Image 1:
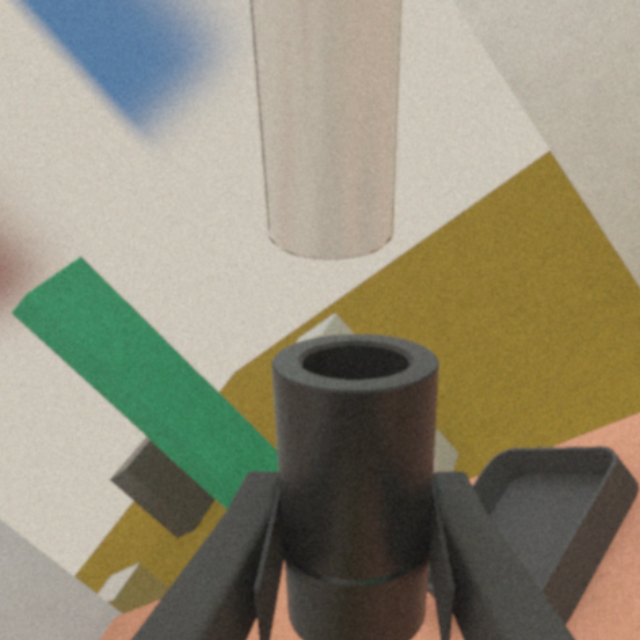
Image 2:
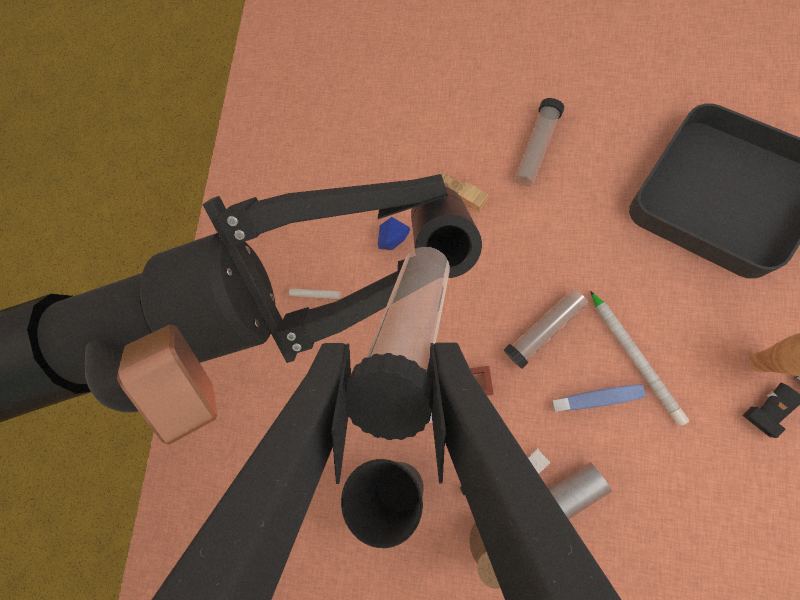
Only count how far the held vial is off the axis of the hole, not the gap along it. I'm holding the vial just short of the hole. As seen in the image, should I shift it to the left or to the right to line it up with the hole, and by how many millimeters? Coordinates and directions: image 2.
To the right, 12 mm
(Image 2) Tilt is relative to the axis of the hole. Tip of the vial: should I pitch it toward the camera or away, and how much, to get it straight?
Away, 2°
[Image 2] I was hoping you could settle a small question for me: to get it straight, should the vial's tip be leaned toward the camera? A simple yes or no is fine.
No
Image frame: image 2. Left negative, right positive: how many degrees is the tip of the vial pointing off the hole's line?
11°
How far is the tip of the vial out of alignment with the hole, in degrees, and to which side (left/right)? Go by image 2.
11 degrees, right
